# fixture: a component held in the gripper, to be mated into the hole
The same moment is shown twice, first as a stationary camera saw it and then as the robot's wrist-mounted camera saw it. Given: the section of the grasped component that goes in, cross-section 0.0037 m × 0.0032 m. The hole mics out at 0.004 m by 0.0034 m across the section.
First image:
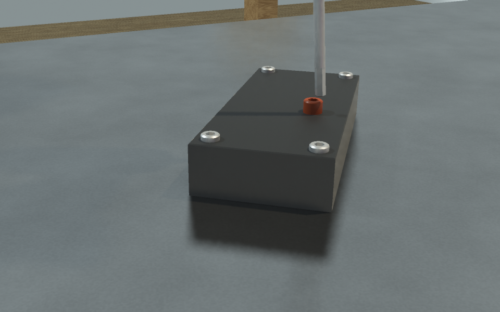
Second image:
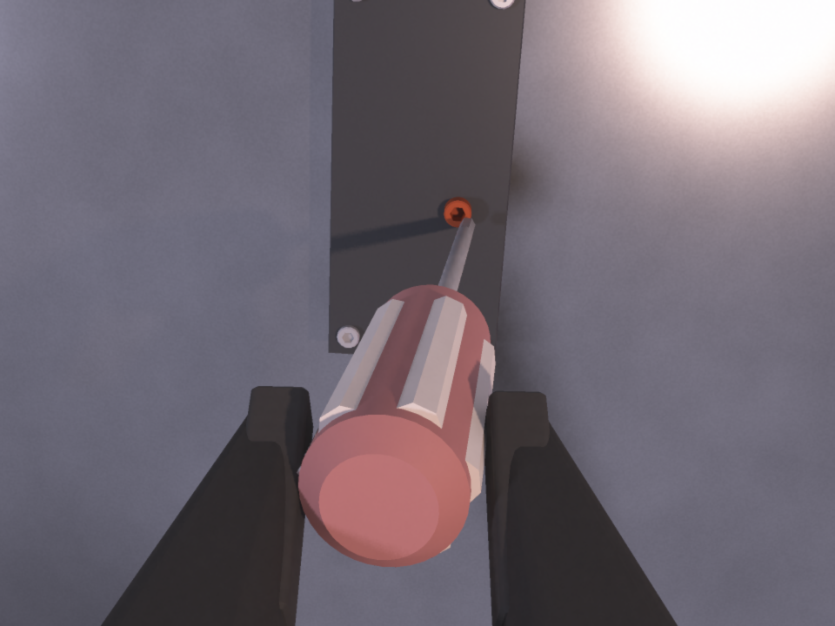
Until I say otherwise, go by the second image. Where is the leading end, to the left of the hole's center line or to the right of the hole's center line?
Right
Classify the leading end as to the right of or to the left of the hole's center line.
Right
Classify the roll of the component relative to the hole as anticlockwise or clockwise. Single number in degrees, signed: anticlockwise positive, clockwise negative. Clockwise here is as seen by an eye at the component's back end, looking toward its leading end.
1
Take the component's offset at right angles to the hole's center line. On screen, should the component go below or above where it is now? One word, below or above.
above
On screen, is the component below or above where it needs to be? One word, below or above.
below
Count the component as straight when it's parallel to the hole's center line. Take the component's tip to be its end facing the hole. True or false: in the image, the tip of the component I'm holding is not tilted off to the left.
True
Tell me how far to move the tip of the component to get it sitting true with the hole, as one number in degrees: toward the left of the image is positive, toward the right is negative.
4°
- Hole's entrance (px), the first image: x=313, y=99
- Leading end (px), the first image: x=320, y=95
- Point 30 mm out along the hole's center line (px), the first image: x=318, y=13
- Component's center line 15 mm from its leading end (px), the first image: x=319, y=52
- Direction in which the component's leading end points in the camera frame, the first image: [0.06, 0.93, 0.36]
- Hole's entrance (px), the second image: x=457, y=214
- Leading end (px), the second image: x=467, y=224
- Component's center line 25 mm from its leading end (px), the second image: x=459, y=250
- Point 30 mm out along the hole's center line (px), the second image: x=456, y=246
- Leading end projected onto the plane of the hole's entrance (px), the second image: x=467, y=221
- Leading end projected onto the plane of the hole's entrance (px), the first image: x=320, y=101
